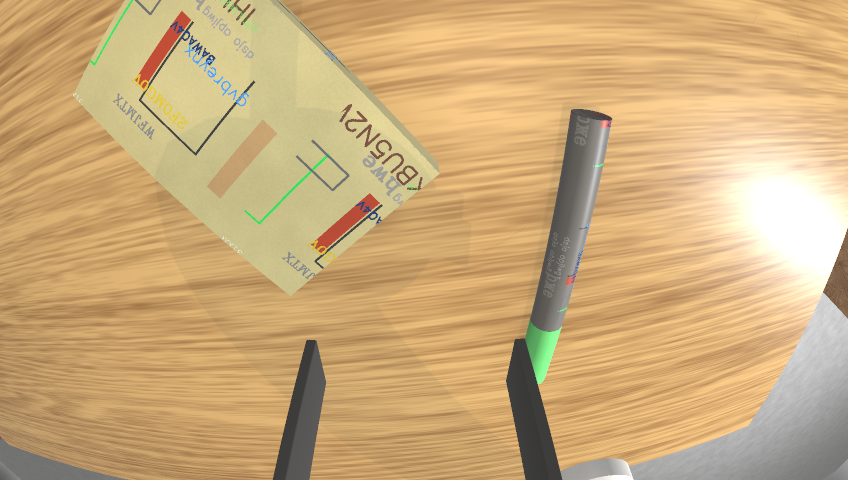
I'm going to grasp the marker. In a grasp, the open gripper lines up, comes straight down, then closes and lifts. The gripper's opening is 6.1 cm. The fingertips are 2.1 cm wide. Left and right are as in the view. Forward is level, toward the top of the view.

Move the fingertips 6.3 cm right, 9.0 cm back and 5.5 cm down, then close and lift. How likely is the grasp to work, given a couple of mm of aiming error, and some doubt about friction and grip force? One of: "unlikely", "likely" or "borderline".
unlikely

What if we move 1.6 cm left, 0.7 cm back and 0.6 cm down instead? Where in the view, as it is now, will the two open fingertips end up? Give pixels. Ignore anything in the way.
(284, 359) and (458, 362)

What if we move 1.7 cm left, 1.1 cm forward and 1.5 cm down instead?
(277, 304) and (457, 305)

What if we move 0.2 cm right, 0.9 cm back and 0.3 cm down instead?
(332, 371) and (509, 370)

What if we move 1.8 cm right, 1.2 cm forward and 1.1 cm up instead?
(370, 363) and (578, 356)
